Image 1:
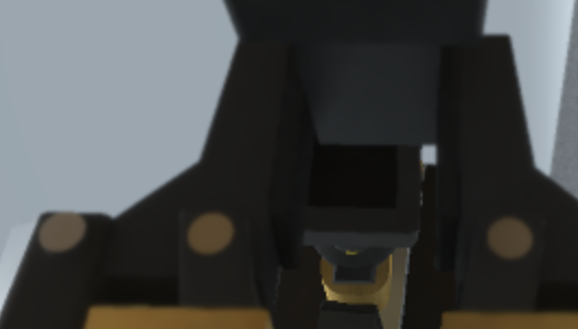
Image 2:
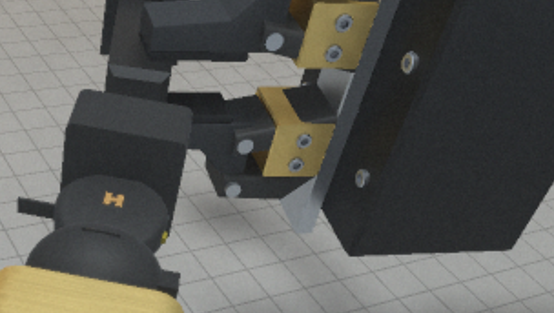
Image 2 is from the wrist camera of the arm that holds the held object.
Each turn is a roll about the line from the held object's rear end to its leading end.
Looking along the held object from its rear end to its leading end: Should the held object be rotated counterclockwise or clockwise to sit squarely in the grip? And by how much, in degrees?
counterclockwise, 5 degrees
